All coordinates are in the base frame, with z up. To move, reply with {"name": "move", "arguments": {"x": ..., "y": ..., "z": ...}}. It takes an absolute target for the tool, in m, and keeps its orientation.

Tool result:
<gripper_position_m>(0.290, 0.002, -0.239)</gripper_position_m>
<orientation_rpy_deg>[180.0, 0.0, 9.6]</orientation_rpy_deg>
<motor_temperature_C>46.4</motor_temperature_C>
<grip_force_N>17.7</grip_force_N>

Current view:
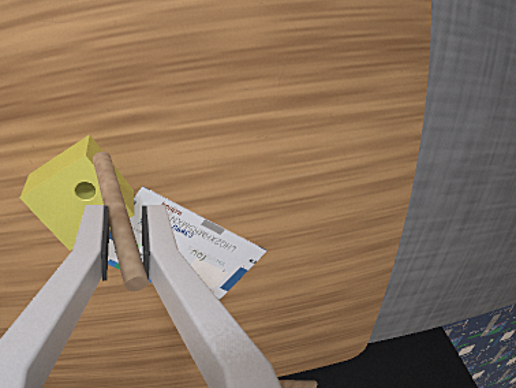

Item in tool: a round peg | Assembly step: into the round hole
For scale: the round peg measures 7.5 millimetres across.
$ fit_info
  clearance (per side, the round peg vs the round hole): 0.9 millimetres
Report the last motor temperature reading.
46.4 C
